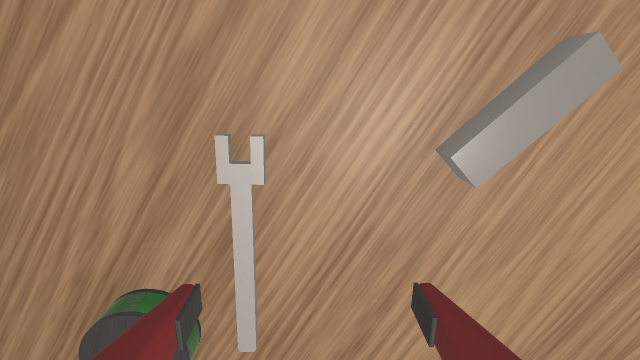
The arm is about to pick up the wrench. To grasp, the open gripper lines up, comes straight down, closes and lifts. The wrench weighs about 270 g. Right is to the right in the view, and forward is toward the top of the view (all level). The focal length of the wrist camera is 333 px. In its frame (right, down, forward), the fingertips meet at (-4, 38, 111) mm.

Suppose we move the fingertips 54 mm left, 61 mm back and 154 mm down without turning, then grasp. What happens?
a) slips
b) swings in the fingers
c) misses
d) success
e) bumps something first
d

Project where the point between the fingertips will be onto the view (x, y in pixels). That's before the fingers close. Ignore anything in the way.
(243, 247)

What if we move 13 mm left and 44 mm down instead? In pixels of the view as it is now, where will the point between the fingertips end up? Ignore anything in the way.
(279, 237)

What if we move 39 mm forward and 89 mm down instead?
(307, 136)

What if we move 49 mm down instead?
(308, 232)

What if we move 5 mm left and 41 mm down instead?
(296, 239)

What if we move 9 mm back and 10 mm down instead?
(308, 300)

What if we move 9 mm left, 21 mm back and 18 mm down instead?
(286, 313)
